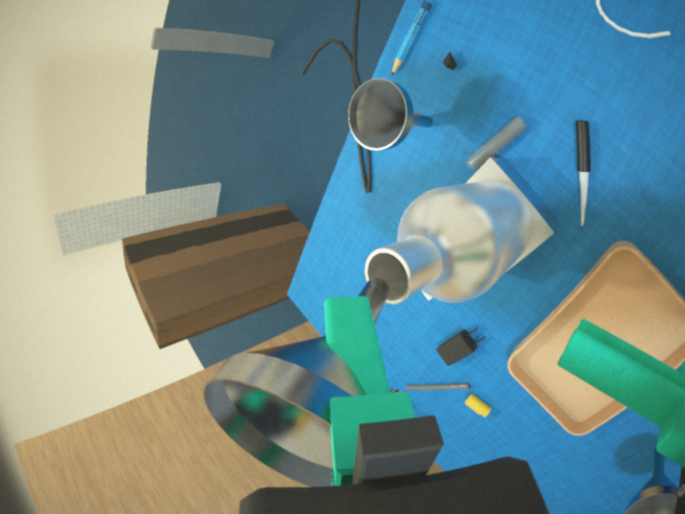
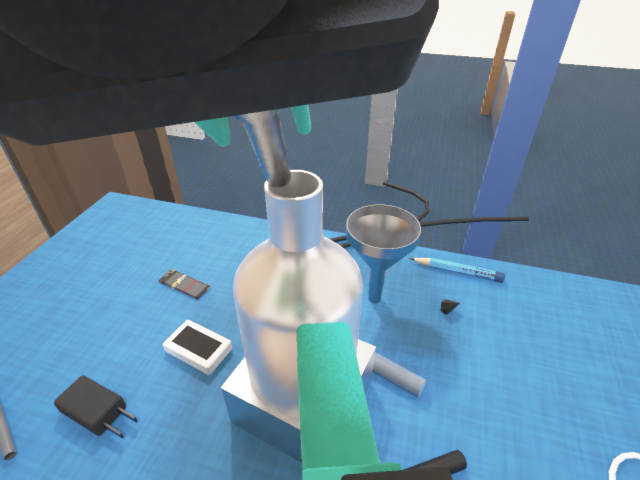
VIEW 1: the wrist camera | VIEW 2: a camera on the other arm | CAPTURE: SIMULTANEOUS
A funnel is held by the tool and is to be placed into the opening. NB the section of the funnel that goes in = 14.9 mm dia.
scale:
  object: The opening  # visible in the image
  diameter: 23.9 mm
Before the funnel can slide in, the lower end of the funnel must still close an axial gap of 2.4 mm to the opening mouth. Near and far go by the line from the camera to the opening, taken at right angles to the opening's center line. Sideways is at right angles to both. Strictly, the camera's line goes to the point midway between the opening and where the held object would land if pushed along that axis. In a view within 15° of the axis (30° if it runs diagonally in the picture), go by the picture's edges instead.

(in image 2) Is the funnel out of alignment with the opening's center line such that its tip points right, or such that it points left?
Right
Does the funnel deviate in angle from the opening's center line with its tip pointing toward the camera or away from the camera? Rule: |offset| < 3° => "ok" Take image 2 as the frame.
Away
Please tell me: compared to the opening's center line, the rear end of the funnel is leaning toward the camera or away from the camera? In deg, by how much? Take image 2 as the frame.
Toward, 22°
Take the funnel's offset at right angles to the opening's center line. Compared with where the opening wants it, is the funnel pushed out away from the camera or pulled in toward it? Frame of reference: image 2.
Pushed out
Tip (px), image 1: [377, 288]
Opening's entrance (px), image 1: [386, 276]
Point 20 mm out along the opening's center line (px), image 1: [359, 290]
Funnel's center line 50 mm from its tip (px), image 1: [335, 363]
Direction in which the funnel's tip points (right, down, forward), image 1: [0.38, -0.46, 0.80]
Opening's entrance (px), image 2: [293, 183]
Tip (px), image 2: [278, 177]
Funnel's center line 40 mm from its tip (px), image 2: [259, 113]
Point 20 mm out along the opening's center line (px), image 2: [291, 144]
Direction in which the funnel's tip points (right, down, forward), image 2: [0.10, 0.48, 0.87]
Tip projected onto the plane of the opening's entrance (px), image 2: [279, 181]
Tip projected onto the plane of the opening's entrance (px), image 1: [380, 287]
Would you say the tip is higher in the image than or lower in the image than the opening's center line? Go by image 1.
Lower
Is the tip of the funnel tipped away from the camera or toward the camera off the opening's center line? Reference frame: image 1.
Away
